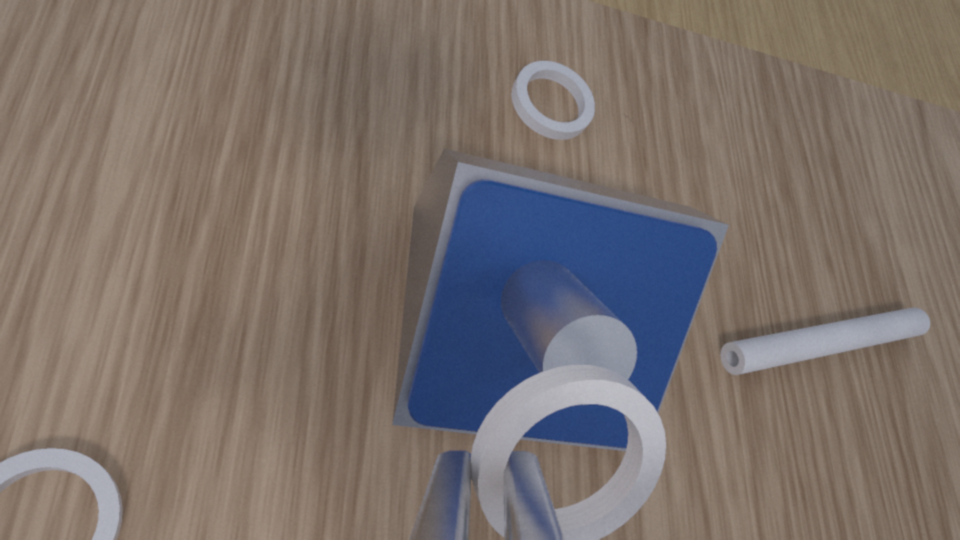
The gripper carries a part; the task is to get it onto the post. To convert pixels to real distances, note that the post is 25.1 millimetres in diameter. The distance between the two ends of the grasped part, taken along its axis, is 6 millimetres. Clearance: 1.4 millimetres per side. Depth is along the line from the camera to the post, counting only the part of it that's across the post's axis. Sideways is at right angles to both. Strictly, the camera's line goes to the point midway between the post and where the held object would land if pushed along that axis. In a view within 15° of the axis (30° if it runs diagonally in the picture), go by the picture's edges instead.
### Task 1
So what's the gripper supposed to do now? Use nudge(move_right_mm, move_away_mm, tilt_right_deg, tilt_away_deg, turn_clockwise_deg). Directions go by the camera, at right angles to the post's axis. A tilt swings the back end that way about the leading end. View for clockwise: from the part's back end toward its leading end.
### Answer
nudge(16.1, 11.8, -2, -2, 0)
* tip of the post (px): [590, 361]
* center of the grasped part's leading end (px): [563, 450]
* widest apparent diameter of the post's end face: 99 px
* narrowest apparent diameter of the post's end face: 83 px
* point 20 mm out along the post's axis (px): [623, 401]
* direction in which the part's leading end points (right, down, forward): [-0.25, -0.33, 0.91]
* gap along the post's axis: 36.5 mm
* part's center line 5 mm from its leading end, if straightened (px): [571, 465]
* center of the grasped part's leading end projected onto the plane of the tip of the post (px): [514, 364]
